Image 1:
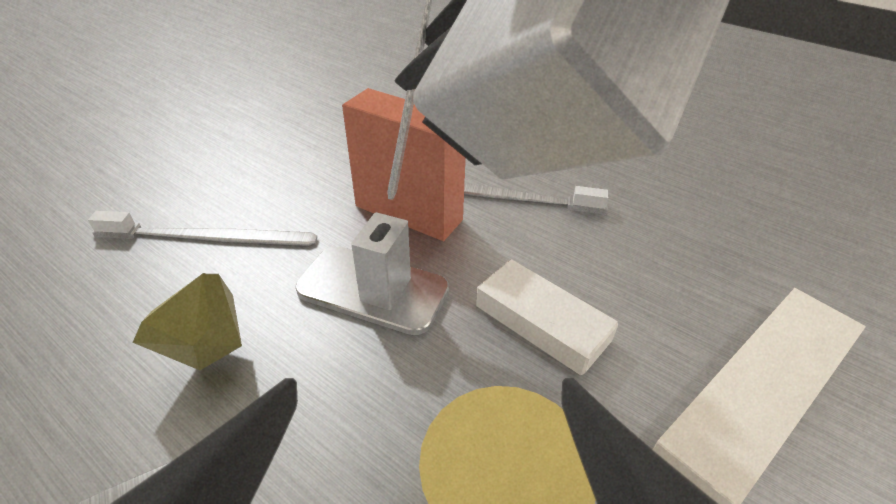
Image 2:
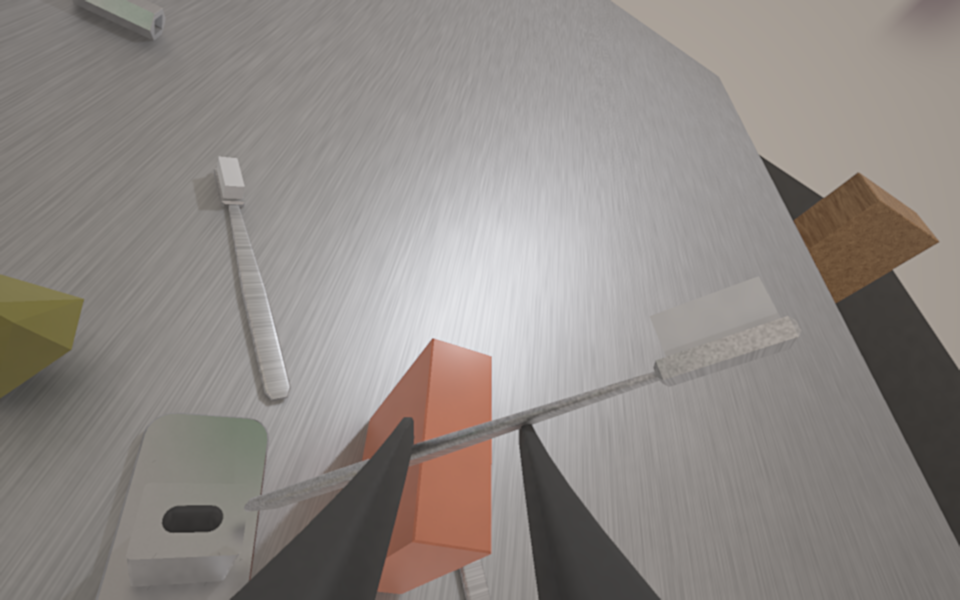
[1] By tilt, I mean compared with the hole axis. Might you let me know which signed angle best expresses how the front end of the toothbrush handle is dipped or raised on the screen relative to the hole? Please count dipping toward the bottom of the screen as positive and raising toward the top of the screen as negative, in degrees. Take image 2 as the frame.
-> +5°
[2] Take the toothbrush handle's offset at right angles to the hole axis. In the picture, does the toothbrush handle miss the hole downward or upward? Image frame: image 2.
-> It misses upward in the picture.
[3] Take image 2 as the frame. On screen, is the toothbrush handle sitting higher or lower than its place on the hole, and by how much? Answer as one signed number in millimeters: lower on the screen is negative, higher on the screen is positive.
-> +2.2 mm
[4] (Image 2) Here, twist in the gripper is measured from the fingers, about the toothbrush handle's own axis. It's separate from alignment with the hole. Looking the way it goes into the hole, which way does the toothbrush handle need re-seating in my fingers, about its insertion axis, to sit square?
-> Clockwise
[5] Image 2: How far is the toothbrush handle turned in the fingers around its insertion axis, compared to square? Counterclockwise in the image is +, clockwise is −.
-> 29°
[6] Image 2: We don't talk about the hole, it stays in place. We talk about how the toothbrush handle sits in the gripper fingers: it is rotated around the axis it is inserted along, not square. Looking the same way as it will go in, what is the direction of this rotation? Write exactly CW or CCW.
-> CCW
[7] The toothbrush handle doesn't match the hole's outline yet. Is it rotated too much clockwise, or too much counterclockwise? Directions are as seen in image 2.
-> It's rotated too much counterclockwise.
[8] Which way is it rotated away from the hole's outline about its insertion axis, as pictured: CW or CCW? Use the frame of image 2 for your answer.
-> CCW
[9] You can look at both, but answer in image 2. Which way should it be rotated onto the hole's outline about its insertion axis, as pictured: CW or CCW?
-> CW
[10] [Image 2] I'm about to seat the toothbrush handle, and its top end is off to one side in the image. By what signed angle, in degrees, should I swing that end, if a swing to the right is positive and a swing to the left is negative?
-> -33°
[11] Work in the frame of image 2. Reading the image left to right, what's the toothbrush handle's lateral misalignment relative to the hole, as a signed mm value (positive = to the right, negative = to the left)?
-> +13.8 mm
